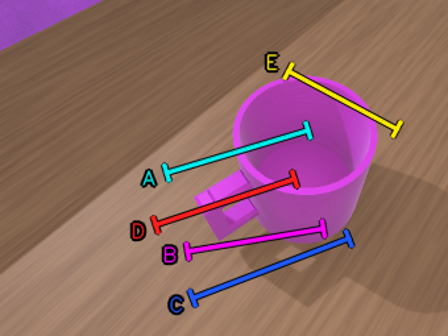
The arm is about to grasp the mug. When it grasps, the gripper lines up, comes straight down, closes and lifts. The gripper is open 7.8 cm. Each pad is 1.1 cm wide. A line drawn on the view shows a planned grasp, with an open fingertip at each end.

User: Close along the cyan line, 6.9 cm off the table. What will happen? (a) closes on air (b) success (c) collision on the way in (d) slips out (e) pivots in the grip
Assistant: b
